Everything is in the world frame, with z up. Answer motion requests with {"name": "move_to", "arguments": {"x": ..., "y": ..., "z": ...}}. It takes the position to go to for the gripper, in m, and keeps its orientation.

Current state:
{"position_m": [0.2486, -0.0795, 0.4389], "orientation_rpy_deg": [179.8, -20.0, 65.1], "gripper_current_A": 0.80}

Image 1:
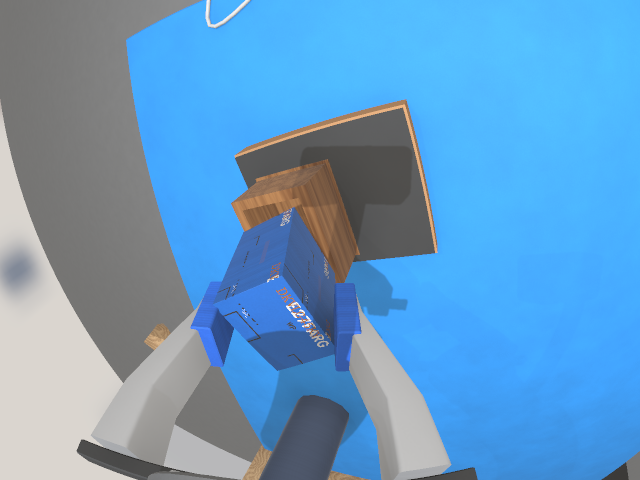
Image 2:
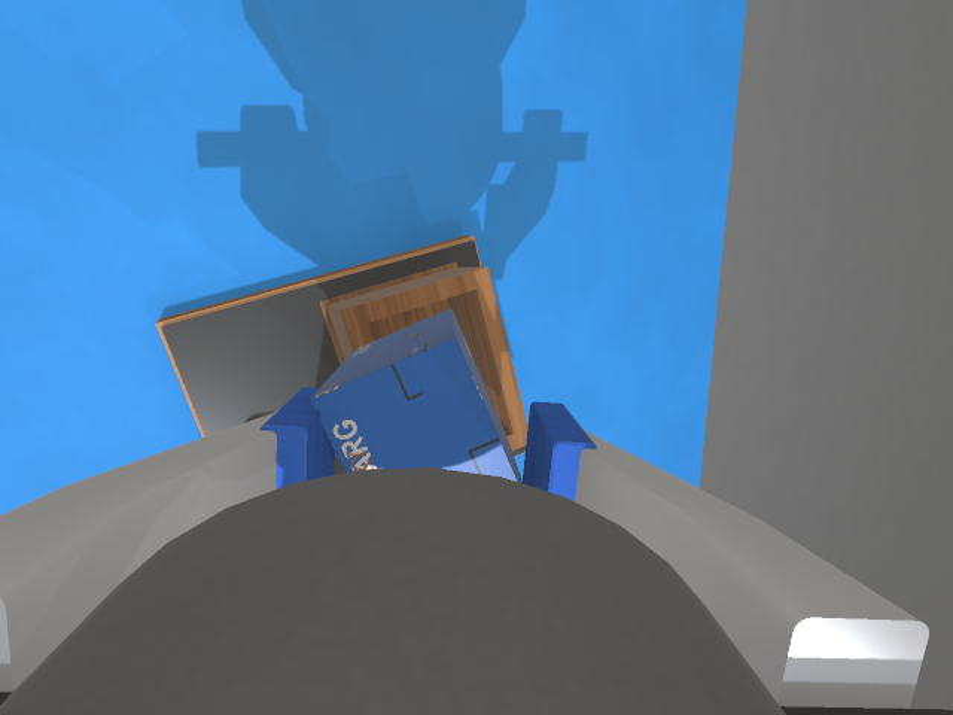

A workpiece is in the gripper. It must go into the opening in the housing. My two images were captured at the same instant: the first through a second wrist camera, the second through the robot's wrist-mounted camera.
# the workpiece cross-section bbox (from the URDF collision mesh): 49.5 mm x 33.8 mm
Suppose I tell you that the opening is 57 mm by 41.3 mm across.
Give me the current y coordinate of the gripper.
-0.0795
